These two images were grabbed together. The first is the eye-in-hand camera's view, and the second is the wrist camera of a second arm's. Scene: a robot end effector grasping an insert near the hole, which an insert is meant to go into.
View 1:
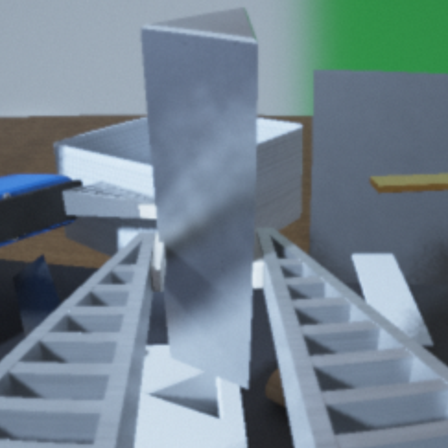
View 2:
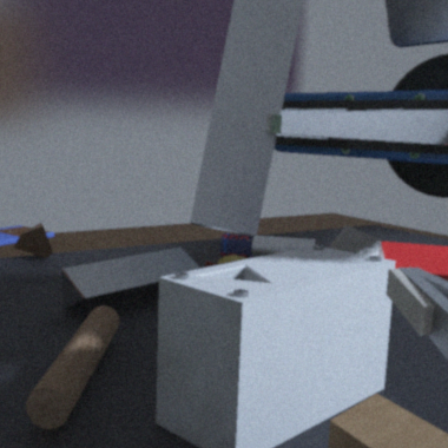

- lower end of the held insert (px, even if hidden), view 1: (220,357)
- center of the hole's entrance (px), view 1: (194,391)
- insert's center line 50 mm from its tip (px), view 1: (218,216)
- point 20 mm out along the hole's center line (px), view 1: (191,337)
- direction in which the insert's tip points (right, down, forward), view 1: [0.03, 0.84, 0.54]
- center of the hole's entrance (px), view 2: (237,274)
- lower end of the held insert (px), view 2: (226,231)
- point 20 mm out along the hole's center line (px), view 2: (239,218)
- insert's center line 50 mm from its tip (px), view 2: (253,95)
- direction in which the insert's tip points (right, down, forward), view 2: [-0.19, 0.98, 0.01]
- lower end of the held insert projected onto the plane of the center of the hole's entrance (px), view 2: (225,269)
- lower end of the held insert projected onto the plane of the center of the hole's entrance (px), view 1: (221,394)
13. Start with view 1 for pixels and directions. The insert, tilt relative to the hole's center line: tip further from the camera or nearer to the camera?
further
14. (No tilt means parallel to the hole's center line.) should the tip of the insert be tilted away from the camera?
no
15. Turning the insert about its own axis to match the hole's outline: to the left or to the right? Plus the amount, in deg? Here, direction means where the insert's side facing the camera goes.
right, 0.9°
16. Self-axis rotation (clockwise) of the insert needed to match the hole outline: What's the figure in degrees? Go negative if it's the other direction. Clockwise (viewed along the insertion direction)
-0.9
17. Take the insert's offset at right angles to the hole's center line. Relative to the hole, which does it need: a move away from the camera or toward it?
away
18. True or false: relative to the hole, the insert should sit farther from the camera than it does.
True
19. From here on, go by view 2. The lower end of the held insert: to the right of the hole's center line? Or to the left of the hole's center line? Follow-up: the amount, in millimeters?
left, 4 mm
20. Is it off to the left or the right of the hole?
left
